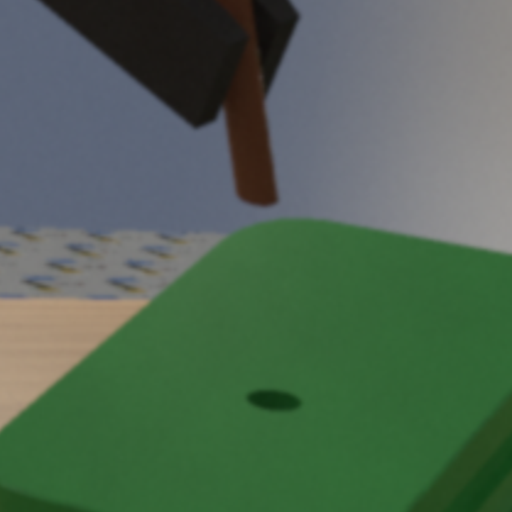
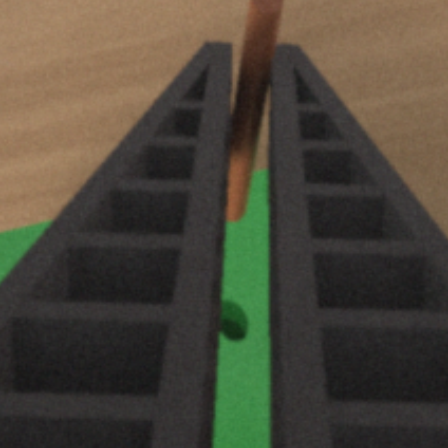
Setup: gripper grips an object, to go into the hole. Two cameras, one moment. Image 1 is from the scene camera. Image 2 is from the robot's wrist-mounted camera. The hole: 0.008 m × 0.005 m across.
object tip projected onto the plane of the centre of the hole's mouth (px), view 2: [232, 320]
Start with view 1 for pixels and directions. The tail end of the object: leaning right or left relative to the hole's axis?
left
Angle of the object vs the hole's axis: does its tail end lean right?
no
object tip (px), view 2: [233, 202]
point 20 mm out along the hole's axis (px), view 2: [232, 246]
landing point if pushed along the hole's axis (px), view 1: [273, 400]
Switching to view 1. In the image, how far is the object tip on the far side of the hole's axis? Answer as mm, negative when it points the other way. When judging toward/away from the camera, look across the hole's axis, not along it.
-0.1
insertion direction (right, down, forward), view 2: [-0.01, 0.65, 0.76]
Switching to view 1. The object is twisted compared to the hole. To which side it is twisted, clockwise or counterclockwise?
Clockwise
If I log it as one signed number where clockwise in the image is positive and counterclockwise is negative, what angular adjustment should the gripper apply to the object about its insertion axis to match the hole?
-19°
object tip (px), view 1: [257, 196]
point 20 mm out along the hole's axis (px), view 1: [263, 267]
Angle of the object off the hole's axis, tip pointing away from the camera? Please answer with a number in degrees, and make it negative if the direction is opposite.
5
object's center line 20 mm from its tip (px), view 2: [249, 104]
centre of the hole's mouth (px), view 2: [231, 320]
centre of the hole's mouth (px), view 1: [274, 400]
